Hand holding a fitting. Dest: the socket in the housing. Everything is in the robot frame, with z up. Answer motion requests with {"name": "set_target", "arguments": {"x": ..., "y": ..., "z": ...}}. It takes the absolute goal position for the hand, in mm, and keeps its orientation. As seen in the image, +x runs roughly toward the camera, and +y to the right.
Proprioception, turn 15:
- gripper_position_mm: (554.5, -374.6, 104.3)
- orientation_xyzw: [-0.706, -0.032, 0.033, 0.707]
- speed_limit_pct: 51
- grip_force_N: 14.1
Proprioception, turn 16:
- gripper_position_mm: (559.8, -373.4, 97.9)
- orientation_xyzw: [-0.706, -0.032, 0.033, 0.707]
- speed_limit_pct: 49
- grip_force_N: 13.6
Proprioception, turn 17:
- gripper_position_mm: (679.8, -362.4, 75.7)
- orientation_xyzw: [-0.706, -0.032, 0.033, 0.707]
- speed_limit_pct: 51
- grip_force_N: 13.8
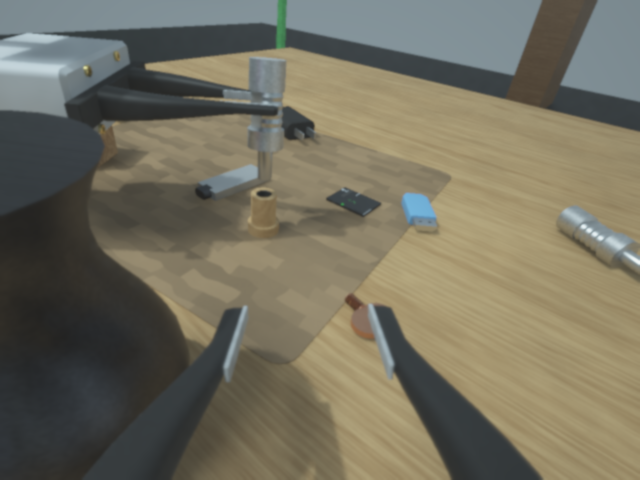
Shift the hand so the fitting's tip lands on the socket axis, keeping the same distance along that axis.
{"name": "set_target", "arguments": {"x": 678.4, "y": -362.8, "z": 75.7}}
